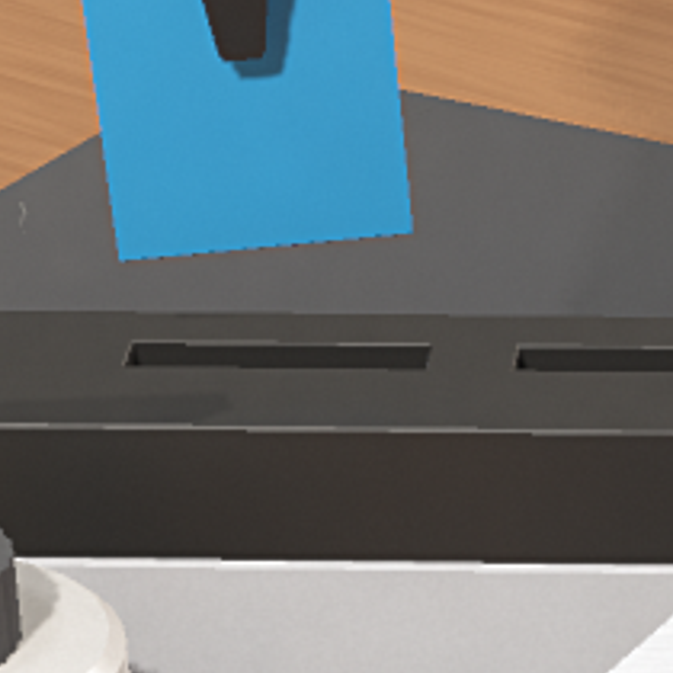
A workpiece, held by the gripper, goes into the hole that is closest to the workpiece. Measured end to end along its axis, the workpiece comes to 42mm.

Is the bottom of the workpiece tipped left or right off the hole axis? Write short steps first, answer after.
Bottom at (265, 236)
20 mm back along its center line: (250, 109)
If it were straight, that would be at (257, 101)
The difference has a component of 6.9 px left
At about 7.4 px/mm, that's 6.9 / 7.4 = 0.9 mm
Its tail end leans asin(0.9 / 20) = 3° that way, so its bottom points right
So: right
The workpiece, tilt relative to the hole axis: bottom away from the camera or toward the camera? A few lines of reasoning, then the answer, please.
Bottom at (265, 236)
20 mm back along its center line: (250, 109)
If it were straight, that would be at (257, 101)
The difference has a component of 6.2 px toward the camera
At about 2.76 px/mm, that's 6.2 / 2.76 = 2.2 mm
Its tail end leans asin(2.2 / 20) = 6° that way, so its bottom points away from the camera
So: away
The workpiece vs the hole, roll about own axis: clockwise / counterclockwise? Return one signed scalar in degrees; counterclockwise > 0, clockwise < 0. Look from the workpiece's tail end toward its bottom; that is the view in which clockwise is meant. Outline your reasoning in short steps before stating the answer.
Across its bottom, its midline runs from (119, 250) to (411, 222)
Matched to the hole, that would run from (121, 239) to (411, 234)
So it's rolled about 9° counterclockwise
So: 9
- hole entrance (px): (277, 355)
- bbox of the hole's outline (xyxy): [123, 341, 430, 368]
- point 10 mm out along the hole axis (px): (273, 289)
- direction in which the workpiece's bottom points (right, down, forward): [0.04, 0.81, 0.58]
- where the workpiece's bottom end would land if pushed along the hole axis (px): (273, 351)
